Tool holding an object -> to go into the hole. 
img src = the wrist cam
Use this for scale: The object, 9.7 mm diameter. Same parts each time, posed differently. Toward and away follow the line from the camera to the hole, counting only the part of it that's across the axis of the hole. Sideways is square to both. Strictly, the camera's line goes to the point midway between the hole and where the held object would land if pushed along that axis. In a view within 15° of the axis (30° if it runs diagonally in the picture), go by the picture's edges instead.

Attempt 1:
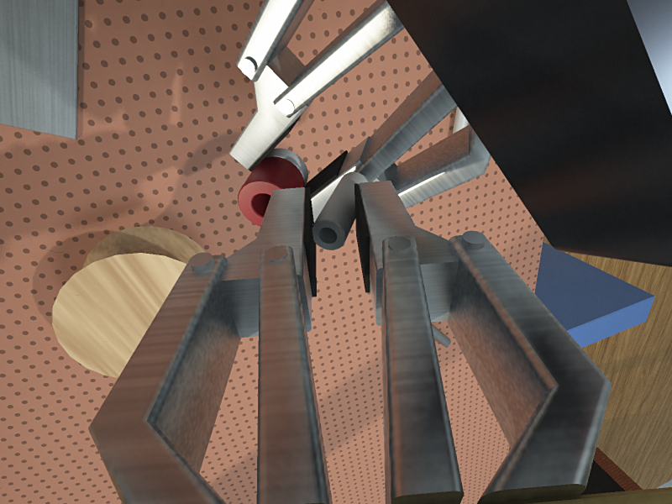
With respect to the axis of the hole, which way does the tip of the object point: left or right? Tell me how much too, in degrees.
Right, 8.2°

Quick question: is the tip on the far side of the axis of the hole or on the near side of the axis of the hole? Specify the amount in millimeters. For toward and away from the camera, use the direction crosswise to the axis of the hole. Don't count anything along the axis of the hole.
Near side, 22.3 mm

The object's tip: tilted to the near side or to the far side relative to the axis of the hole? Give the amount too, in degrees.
Far side, 2.2°

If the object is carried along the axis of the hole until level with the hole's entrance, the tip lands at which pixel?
(354, 184)

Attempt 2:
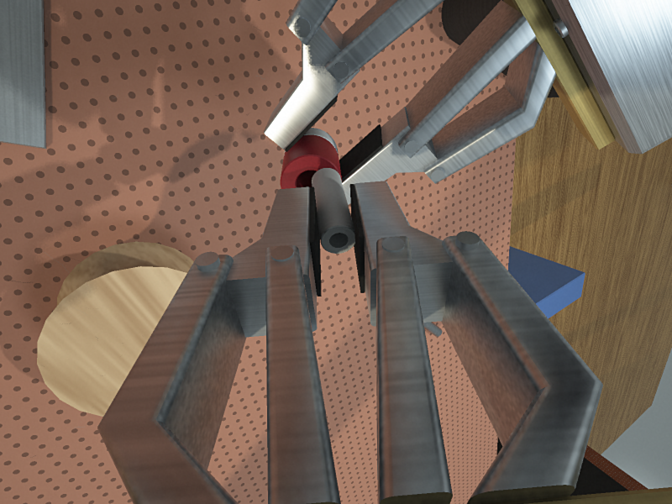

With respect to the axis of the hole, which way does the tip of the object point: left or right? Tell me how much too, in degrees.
Left, 4.3°

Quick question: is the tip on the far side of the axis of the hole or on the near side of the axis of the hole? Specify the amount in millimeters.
Near side, 3.0 mm

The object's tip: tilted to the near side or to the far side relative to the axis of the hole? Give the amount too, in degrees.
Near side, 2.7°

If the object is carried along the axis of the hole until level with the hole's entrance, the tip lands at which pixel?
(326, 176)

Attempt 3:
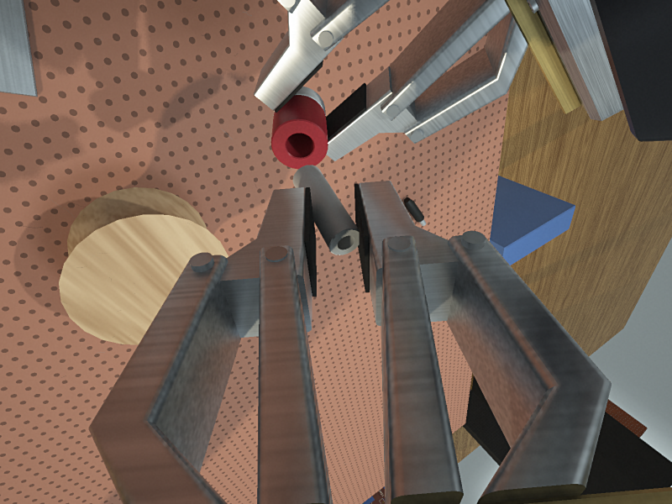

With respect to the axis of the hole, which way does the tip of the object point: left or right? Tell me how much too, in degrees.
Left, 18.8°

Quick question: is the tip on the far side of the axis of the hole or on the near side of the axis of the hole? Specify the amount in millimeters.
Near side, 3.6 mm

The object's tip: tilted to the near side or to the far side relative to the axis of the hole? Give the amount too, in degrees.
Far side, 2.7°

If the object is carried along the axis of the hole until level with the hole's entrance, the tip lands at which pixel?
(306, 137)

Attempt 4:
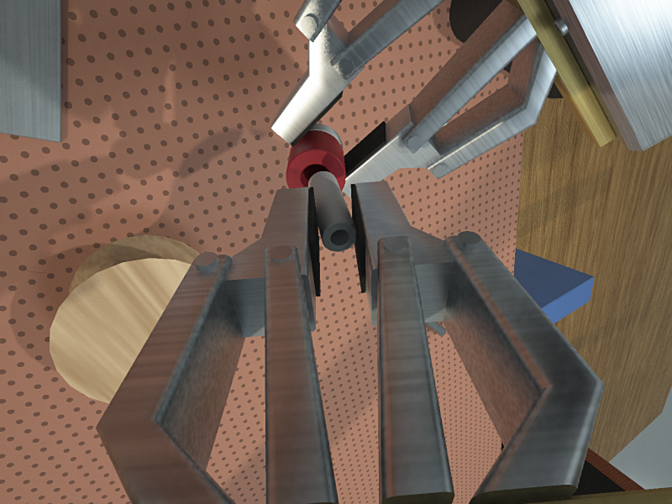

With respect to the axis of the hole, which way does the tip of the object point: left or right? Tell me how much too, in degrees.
Left, 8.4°

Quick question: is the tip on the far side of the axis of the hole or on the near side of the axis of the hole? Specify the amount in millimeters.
Near side, 1.7 mm

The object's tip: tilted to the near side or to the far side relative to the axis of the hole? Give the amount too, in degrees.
Far side, 1.5°

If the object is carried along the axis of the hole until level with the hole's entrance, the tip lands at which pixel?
(322, 174)

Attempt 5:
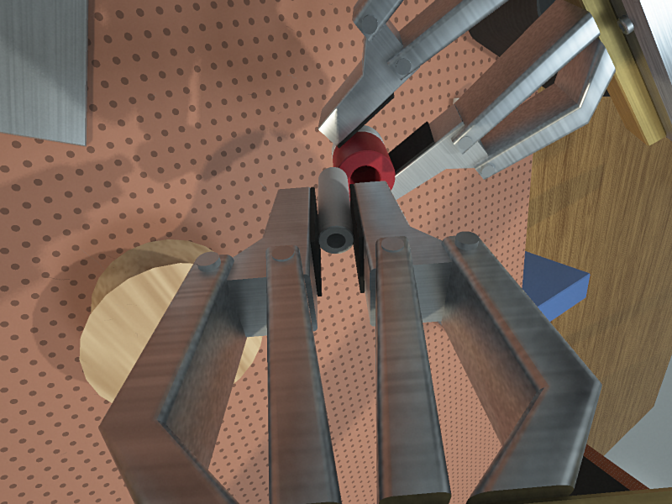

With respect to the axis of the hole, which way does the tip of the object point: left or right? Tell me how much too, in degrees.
Right, 1.6°

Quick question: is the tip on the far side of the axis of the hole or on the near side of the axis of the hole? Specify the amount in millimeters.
Near side, 4.6 mm

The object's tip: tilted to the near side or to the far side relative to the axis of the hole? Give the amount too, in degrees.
Near side, 3.3°

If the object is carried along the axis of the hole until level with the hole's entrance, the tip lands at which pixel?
(332, 173)

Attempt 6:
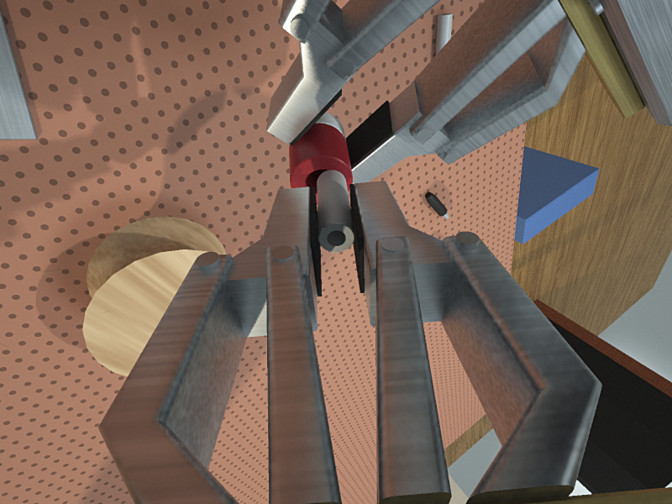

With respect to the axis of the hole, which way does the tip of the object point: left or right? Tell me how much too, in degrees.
Right, 1.5°

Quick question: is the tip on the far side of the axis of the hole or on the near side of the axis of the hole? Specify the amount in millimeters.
Near side, 0.2 mm

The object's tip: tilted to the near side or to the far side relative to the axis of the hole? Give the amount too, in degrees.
Far side, 14.2°

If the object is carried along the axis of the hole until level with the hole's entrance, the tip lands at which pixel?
(331, 180)
